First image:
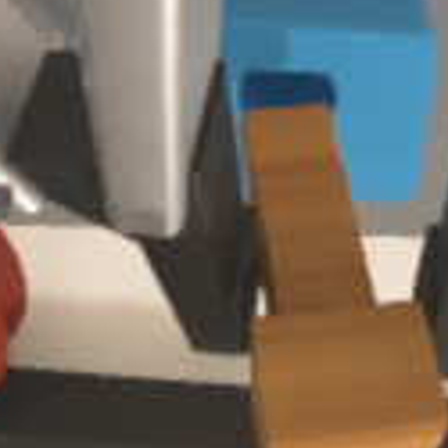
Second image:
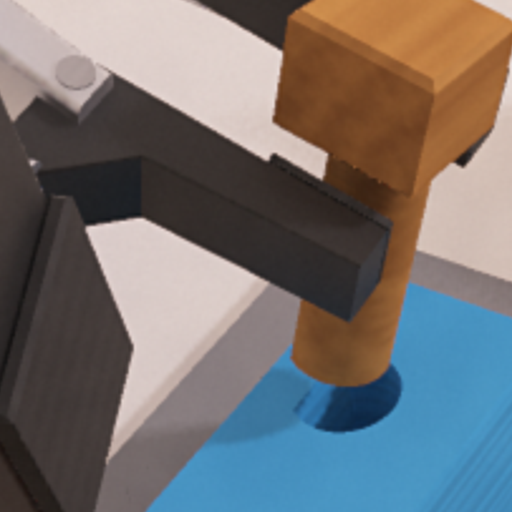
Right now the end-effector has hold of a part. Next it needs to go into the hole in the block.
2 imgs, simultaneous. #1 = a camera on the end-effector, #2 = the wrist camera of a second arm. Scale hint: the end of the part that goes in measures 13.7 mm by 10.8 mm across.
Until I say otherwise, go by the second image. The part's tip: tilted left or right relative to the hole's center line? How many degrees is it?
Left, 17°
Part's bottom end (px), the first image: [285, 126]
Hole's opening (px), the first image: [286, 98]
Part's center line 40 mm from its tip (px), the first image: [333, 371]
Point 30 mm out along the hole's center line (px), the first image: [277, 222]
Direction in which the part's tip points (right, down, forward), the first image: [-0.18, -0.85, 0.50]
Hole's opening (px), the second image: [346, 391]
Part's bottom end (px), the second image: [338, 350]
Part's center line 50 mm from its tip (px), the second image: [403, 36]
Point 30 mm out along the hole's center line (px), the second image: [310, 225]
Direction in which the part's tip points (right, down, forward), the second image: [-0.25, 0.67, 0.70]
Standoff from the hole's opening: 7.9 mm
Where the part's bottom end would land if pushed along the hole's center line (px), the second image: [347, 390]
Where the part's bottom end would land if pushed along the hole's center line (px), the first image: [287, 98]
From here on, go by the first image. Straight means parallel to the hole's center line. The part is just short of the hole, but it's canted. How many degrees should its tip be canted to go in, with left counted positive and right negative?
-11°
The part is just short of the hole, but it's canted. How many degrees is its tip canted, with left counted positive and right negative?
+11°
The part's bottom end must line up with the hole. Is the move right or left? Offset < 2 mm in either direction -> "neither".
neither
